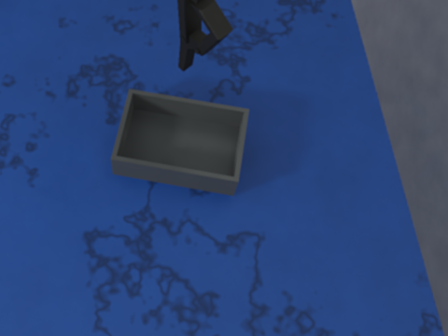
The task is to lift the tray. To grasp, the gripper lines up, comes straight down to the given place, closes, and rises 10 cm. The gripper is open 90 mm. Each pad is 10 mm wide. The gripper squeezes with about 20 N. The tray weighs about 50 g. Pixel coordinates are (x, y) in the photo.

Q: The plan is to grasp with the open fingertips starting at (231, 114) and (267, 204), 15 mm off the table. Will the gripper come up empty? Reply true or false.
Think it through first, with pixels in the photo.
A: Way in: a finger hits the tray at (227, 105).
Answer: true
